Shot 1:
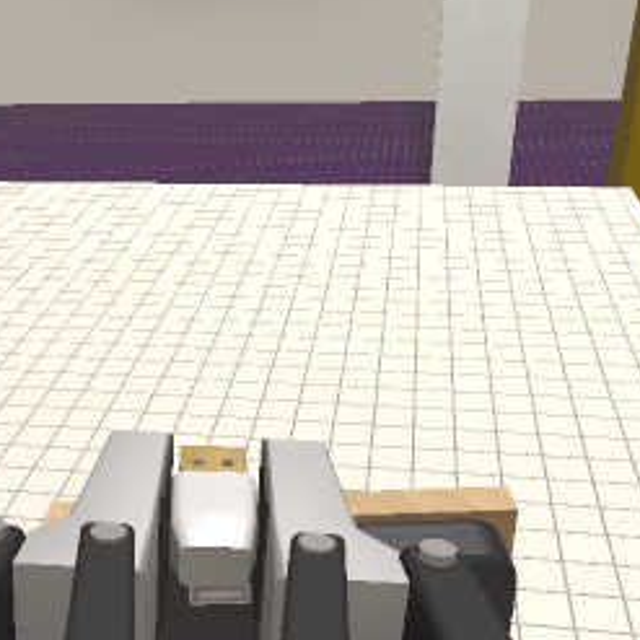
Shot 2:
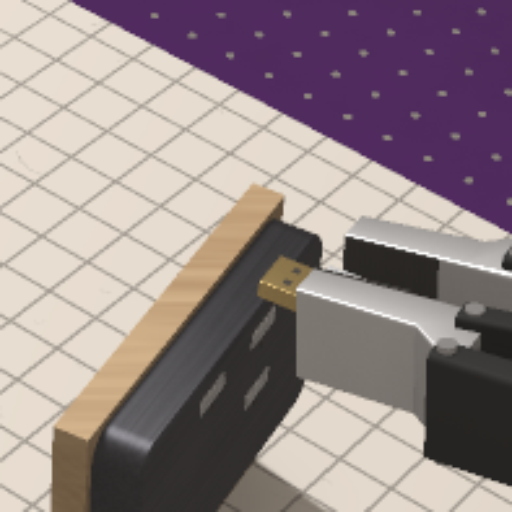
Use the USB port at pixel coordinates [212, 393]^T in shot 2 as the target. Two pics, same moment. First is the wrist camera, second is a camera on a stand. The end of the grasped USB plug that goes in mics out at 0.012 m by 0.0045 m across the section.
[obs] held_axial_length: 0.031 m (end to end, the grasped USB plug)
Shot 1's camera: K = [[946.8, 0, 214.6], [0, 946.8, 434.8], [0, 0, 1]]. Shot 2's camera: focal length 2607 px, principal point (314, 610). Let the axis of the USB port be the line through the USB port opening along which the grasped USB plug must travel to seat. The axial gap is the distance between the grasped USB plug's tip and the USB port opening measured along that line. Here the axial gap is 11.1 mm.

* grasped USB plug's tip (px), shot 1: (212, 455)
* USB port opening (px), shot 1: (219, 593)
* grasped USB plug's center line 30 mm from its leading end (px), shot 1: (214, 561)
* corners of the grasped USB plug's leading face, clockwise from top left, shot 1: (180, 444), (245, 446), (244, 466), (179, 464)
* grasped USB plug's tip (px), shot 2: (268, 275)
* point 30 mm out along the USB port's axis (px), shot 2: (323, 437)
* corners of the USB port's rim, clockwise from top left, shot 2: (224, 371), (223, 386), (200, 415), (201, 401)
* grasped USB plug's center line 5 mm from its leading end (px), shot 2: (288, 283)
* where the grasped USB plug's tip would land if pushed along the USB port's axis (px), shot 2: (225, 259)
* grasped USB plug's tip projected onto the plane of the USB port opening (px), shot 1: (213, 425)
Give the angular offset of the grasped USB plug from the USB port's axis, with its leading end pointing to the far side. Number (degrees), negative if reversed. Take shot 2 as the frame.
-1.9
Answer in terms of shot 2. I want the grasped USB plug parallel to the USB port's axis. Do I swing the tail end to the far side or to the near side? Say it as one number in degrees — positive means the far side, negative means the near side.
-1.9
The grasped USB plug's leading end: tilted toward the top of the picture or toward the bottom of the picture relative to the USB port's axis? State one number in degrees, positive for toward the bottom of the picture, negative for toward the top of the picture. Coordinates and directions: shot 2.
-0.7
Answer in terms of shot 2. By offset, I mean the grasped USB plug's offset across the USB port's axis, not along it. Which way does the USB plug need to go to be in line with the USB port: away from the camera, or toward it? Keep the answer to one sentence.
It needs to go away from the camera.
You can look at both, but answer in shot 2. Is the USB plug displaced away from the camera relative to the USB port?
No
